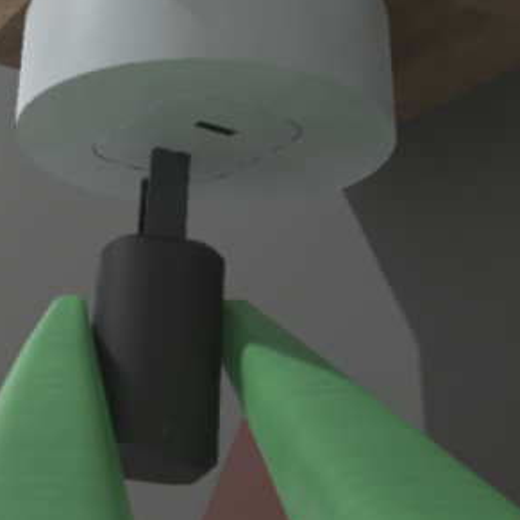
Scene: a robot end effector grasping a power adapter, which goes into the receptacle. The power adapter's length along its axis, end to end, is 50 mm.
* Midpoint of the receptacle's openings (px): (193, 141)
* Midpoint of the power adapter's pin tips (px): (164, 166)
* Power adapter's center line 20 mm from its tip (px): (157, 280)
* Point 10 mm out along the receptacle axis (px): (192, 199)
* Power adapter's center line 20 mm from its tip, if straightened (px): (161, 281)
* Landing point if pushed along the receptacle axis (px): (165, 157)

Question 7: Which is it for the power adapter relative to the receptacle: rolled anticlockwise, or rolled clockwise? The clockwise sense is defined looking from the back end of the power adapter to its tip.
Anticlockwise

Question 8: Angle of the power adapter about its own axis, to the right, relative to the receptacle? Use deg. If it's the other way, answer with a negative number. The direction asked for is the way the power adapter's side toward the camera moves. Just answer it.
-24

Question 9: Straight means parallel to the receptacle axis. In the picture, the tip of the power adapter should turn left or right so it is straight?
left

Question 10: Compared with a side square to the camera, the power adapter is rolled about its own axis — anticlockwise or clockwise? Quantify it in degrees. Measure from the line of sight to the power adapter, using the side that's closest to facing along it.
Clockwise, 7°

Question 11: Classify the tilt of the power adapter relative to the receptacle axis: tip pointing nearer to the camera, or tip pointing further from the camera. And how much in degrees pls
Further, 1°

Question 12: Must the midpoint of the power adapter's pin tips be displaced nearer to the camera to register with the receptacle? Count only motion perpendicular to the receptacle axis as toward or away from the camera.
Yes

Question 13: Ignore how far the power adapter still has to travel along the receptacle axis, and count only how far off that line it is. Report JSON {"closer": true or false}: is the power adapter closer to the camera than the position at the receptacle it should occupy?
{"closer": false}

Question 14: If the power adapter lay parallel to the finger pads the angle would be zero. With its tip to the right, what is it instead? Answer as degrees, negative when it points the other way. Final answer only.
7
